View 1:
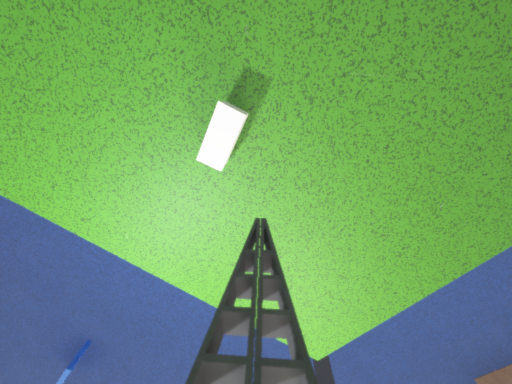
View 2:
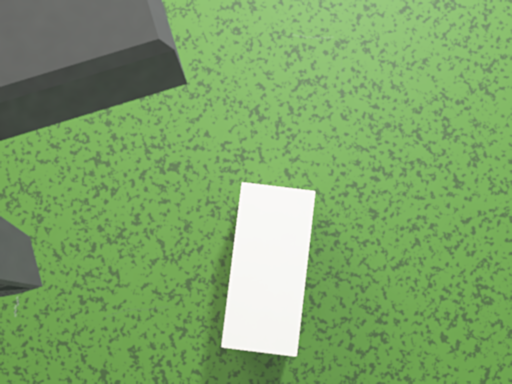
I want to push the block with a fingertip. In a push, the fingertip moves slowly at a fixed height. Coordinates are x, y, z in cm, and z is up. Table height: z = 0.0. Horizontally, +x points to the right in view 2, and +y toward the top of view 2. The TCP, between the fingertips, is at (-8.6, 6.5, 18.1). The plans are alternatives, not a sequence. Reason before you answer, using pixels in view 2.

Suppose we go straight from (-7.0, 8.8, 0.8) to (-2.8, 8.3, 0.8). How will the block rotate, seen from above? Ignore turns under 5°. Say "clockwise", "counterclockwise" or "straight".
Center of mass: (267, 267)
Path: (189, 211) to (275, 221)
Looking along the push, its line passes 2.2 cm left of the center of mass.
Pushing on the left turns it clockwise.
Answer: clockwise

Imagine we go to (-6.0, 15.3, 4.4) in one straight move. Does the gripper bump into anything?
Path of the gripper's tip: (23, 265) to (204, 56)
Height above the table: 18.1 cm to 4.4 cm
Nothing is in the way.
Answer: No

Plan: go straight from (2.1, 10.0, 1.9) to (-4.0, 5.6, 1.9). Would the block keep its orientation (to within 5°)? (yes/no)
Center of mass: (267, 267)
Path: (380, 184) to (251, 278)
The line of the push goes through the center of mass.
The fingertip meets that side 43° from head-on, so it slides along it, and the force ends up right of the center of mass.
That turns it counterclockwise.
Answer: no

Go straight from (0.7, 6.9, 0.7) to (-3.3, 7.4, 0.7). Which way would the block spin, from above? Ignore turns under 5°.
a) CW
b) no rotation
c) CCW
Center of mass: (267, 267)
Path: (348, 251) to (265, 241)
Looking along the push, its line passes 1.2 cm right of the center of mass.
Pushing on the right turns it counterclockwise.
Answer: c

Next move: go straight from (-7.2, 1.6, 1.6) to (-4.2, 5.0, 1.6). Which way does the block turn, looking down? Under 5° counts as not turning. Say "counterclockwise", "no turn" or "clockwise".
Center of mass: (267, 267)
Path: (182, 368) to (247, 291)
The line of the push goes through the center of mass.
The fingertip meets that side 56° from head-on, so it slides along it, and the force ends up right of the center of mass.
That turns it counterclockwise.
Answer: counterclockwise
